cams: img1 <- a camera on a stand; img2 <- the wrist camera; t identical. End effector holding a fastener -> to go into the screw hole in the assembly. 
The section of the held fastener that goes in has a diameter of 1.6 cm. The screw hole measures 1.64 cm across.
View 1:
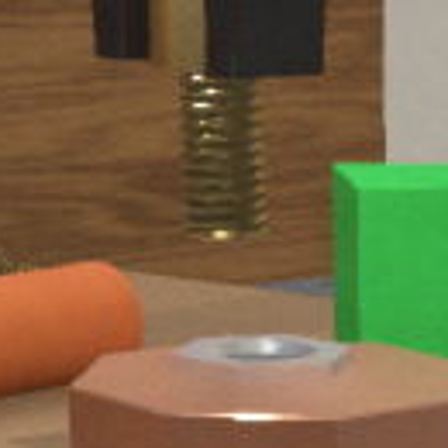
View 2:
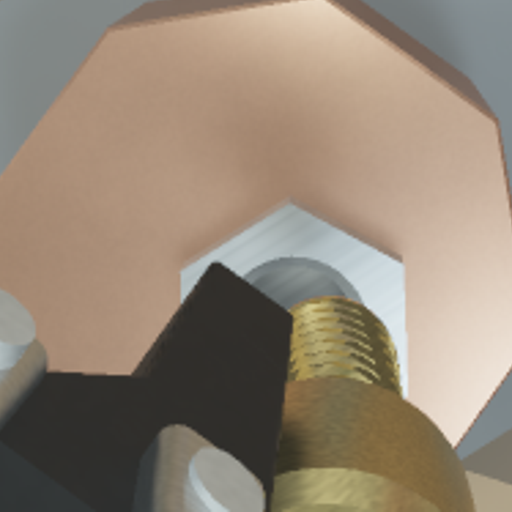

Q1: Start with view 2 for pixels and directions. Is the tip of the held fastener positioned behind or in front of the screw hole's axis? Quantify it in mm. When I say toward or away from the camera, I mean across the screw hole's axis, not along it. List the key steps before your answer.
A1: View 2: leading end at (329, 362), screw hole at (293, 333)
View 1: leading end at (224, 233), screw hole at (263, 350)
Let g be the gap along the axis, d the offset away from view 2's camera, and s the offset to the right in view 2
s ≈ 4.5 mm
In view 2 it looks 2.7 mm out along the axis: 0.4 g + 0.92 d - 0.03 s = 2.7
In view 1 it looks 20.8 mm out along the axis: 0.98 g + 0.17 d + 0.06 s = 20.8
Solving: g = 22.1 mm, d = -6.5 mm
Answer: 6.5 mm in front

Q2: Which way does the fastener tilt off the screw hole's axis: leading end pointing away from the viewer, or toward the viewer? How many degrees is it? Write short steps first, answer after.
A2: Leading end at (329, 362)
20 mm back along its center line: (328, 461)
If it were straight, that would be at (328, 461)
The difference has a component of 0.0 px toward the viewer
At about 10.82 px/mm, that's 0.0 / 10.82 = 0.0 mm
Its back end leans asin(0.0 / 20) = 0° that way
Answer: 0°

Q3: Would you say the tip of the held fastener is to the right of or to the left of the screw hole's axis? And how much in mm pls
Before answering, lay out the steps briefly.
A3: Leading end at (329, 362), screw hole at (293, 333)
Gap along the axis ≈ 21.9 mm
Pushed straight in, it lands at (329, 287)
Its miss has a component of 33.8 px to the right
Scale that way ≈ 7.47 px/mm
Offset = 33.8 / 7.47 = 4.5 mm
Answer: 4.5 mm right

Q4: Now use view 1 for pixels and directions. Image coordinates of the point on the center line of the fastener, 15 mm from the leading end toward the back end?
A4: (222, 149)

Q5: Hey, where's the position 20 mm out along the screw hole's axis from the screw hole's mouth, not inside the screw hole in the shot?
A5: (260, 241)

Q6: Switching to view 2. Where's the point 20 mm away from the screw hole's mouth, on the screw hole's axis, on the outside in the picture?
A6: (287, 409)

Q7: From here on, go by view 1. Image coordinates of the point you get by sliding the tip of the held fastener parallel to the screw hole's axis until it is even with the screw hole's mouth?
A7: (228, 354)

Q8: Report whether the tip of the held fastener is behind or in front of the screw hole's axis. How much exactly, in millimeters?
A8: 4.3 mm in front

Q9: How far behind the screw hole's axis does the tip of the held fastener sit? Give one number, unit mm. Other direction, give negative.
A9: -4.3

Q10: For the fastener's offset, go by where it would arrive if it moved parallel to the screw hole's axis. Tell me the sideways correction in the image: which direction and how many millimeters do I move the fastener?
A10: Right, 6.5 mm
